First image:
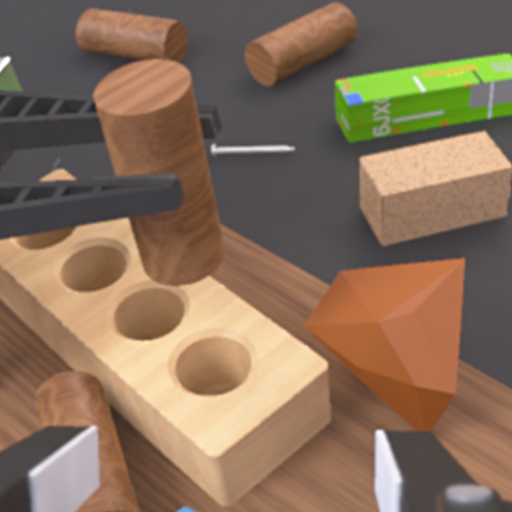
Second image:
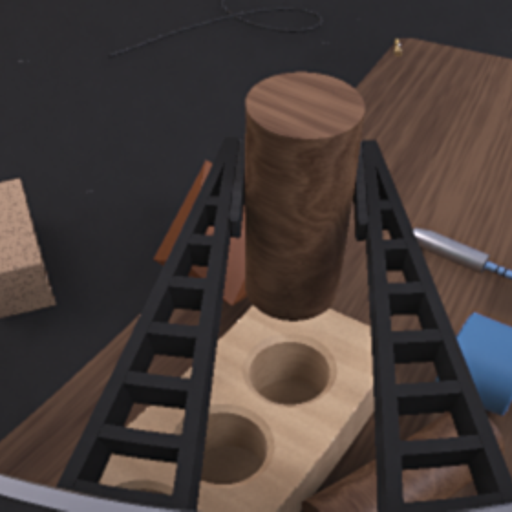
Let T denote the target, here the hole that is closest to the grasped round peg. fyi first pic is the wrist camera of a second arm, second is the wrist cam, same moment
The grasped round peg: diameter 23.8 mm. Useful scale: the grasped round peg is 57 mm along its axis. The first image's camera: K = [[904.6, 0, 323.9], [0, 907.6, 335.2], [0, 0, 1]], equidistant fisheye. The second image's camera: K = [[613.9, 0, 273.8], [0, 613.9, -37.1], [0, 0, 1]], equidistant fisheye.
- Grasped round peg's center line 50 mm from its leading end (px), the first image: (147, 109)
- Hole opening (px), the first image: (212, 361)
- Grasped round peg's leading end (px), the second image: (291, 284)
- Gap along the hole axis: 44.9 mm
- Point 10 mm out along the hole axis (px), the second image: (290, 351)
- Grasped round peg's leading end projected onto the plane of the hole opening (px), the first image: (203, 360)
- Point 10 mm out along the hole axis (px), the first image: (208, 340)

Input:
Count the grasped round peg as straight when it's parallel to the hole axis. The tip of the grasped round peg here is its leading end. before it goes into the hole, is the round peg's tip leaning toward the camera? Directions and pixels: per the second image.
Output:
no
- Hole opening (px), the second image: (289, 369)
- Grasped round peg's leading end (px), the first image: (183, 255)
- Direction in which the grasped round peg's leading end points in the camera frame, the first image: [0.07, 0.65, 0.76]

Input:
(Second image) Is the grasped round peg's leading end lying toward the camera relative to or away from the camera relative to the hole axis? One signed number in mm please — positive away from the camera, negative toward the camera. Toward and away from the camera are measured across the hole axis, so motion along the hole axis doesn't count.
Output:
-2.9

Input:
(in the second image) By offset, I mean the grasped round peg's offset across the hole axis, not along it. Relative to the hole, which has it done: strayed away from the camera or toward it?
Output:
toward
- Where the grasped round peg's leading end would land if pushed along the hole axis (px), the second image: (289, 376)

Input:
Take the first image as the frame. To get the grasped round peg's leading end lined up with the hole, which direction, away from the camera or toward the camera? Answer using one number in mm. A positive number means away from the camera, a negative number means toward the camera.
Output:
-1.3

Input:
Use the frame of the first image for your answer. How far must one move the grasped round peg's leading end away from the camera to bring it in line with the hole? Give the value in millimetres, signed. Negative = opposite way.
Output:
-1.3
